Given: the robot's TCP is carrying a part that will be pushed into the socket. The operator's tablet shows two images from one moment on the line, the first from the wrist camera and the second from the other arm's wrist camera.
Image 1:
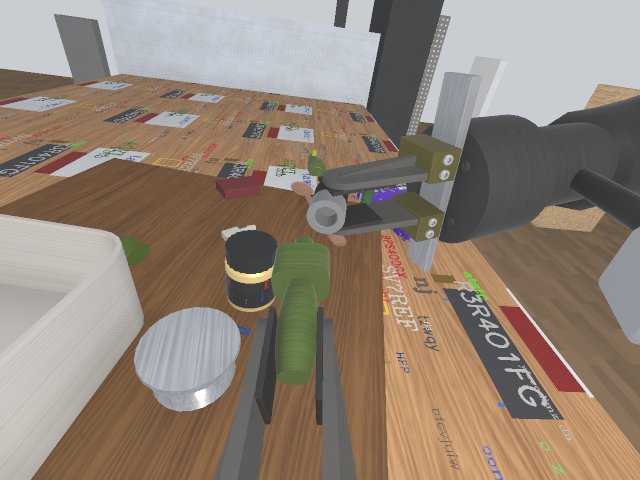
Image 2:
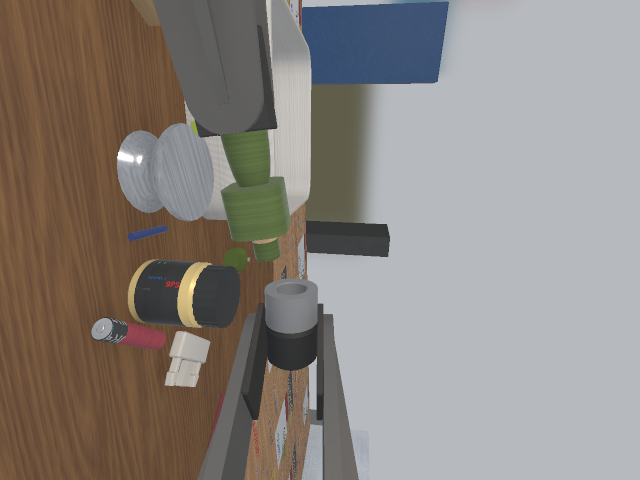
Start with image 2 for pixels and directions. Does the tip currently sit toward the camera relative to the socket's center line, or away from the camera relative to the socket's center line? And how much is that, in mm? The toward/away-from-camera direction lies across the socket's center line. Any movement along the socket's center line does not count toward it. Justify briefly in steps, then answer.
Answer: Image 2: tip at (268, 256), socket at (291, 288)
Image 1: tip at (304, 242), socket at (325, 217)
Let g be the gap along the axis, d the offset away from image 2's camera, and s the offset to the right in image 2
s ≈ -8.3 mm
In image 2 it looks 12.2 mm out along the axis: 0.92 g + 0.39 d + 0.02 s = 12.2
In image 1 it looks -7.3 mm across the axis (right is positive): -0.94 d - 0.33 s = -7.3
Solving: g = 8.9 mm, d = 10.7 mm
Answer: Away, 10.7 mm
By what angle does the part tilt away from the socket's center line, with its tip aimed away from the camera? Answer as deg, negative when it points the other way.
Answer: 6
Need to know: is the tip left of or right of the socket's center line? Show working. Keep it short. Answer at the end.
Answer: Tip at (268, 256), socket at (291, 288)
Gap along the axis ≈ 8.8 mm
Pushed straight in, it lands at (269, 278)
Its miss has a component of 22.1 px left
Scale that way ≈ 2.67 px/mm
Offset = 22.1 / 2.67 = 8.3 mm
Answer: Left
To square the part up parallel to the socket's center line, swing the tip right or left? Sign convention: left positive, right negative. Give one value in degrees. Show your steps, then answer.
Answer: Tip at (268, 256)
30 mm back along its center line: (253, 179)
If it were straight, that would be at (265, 177)
The difference has a component of 11.9 px left
At about 2.85 px/mm, that's 11.9 / 2.85 = 4.2 mm
Its back end leans asin(4.2 / 30) = 8° that way, so its tip points right
Answer: 8
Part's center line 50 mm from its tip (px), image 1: (297, 332)
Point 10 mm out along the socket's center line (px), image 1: (323, 228)
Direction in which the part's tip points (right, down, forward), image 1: [0.01, -0.66, 0.75]
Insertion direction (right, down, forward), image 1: [0.14, -0.56, 0.82]
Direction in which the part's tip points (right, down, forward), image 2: [0.11, 0.93, 0.36]
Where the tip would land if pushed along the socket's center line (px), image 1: (307, 232)
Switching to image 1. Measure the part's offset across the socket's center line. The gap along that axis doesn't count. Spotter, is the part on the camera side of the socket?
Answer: No
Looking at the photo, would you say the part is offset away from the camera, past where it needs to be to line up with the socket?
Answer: Yes
